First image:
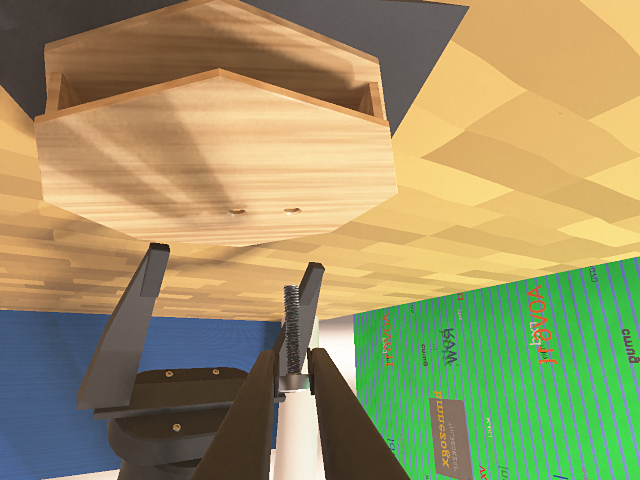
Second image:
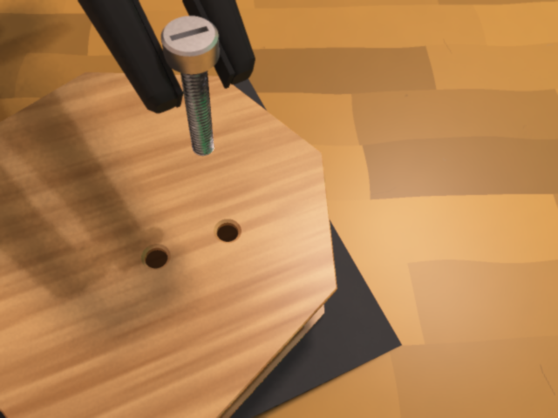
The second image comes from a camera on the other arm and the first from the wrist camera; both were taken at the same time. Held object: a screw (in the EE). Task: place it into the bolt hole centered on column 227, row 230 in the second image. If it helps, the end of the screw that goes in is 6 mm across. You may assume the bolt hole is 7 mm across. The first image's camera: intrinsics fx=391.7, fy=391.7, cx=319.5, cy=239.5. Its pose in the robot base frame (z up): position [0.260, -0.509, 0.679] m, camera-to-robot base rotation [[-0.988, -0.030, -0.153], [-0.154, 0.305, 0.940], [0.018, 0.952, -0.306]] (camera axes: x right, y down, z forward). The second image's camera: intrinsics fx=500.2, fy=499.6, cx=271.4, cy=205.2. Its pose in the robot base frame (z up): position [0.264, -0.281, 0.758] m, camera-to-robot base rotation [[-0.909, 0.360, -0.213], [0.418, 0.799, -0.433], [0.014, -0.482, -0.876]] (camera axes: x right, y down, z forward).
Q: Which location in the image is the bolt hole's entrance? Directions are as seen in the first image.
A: [291, 211]

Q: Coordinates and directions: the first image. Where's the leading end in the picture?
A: [290, 285]

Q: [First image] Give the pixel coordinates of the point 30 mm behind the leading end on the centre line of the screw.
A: [293, 366]

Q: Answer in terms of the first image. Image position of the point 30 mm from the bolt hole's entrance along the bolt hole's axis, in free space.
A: [297, 278]

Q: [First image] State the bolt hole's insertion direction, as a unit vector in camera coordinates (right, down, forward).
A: [-0.09, -0.95, 0.29]

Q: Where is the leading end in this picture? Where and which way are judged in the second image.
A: [203, 147]

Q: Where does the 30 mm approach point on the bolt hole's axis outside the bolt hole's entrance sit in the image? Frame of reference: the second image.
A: [228, 178]

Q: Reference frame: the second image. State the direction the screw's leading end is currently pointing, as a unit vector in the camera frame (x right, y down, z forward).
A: [-0.05, 0.49, 0.87]

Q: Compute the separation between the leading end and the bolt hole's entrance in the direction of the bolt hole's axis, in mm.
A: 34 mm

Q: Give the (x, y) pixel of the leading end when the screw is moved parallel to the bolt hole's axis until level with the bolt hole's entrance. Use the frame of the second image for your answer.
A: [206, 212]

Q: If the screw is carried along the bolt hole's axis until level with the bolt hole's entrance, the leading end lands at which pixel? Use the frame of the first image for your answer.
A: [285, 203]

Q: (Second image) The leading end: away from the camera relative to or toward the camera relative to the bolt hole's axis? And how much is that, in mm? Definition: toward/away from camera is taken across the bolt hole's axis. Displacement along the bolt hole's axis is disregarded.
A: away, 7 mm

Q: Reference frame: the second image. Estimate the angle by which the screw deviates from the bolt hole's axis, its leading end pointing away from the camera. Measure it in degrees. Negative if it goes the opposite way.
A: +1

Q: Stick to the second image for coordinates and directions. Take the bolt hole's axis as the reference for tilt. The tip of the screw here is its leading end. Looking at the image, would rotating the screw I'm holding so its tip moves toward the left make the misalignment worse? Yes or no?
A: No

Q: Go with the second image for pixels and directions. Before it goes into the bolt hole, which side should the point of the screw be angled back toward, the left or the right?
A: It should be angled back toward the left.

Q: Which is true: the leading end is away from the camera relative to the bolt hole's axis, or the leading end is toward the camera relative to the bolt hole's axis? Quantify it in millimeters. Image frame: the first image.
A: toward, 9 mm

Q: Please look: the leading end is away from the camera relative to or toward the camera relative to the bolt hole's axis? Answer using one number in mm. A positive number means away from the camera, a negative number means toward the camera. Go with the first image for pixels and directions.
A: -9
